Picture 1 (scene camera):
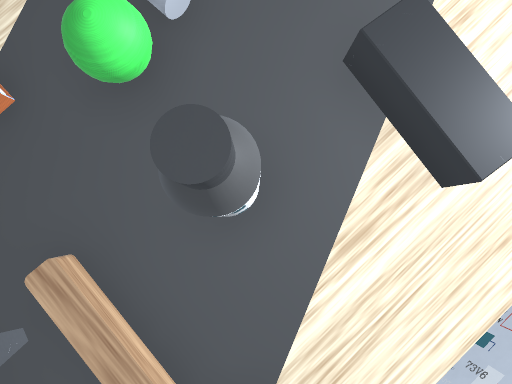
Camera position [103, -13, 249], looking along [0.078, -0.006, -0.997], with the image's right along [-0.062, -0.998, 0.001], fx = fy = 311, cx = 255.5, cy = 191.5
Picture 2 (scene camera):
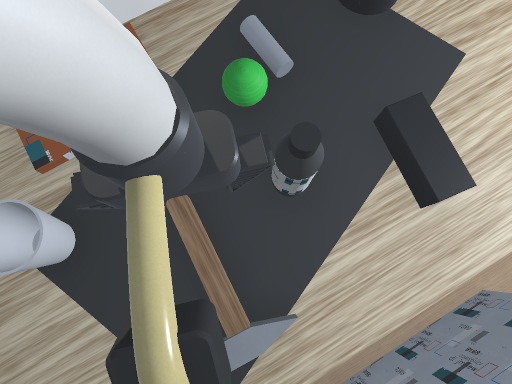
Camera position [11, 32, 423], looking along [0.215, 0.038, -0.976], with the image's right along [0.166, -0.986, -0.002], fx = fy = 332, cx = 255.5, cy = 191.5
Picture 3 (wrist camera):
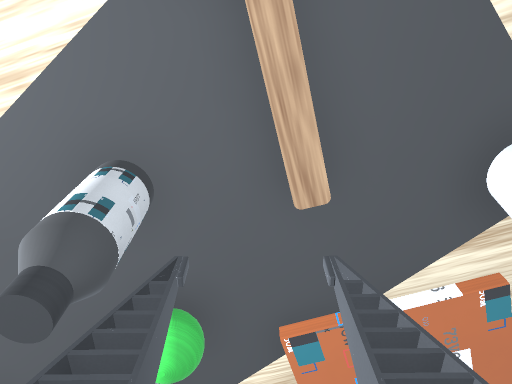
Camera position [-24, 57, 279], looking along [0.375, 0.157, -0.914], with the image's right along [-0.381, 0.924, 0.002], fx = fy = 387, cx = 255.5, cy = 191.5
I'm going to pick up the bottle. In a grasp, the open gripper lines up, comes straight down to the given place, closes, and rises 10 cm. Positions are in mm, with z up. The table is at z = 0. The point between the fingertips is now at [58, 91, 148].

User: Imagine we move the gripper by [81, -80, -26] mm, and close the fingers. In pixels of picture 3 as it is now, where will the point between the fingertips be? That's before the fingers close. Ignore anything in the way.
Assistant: [50, 304]

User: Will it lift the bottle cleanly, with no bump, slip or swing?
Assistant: No
